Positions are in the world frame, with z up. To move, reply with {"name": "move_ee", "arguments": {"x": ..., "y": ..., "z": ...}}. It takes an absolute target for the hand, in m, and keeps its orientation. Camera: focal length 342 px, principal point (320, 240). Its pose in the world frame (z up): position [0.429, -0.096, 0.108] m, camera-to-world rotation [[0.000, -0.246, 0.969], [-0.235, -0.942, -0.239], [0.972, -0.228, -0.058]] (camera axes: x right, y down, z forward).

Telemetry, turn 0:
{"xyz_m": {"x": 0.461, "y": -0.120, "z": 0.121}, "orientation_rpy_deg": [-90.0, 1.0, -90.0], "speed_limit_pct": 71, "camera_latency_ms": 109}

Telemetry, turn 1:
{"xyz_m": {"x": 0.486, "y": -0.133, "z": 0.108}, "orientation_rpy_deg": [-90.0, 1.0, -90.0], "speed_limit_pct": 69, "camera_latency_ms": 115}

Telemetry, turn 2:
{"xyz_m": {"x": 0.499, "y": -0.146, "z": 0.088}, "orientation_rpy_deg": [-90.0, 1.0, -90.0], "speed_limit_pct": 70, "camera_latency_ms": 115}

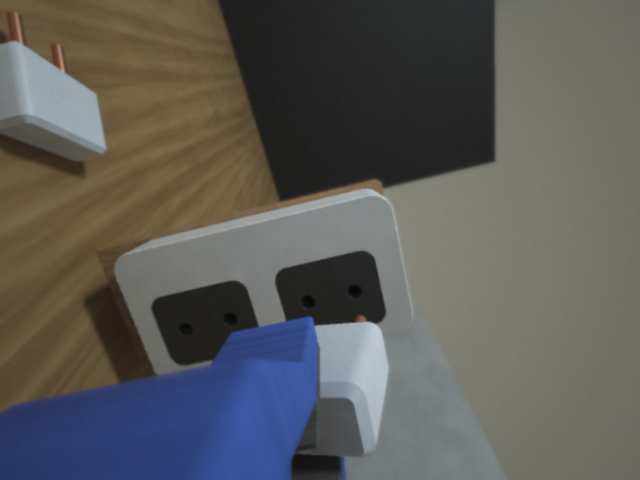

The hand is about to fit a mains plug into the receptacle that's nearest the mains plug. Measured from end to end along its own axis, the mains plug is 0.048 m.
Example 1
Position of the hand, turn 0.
{"x": 0.461, "y": -0.120, "z": 0.121}

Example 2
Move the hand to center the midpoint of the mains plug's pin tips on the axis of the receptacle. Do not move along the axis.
{"name": "move_ee", "arguments": {"x": 0.499, "y": -0.146, "z": 0.088}}
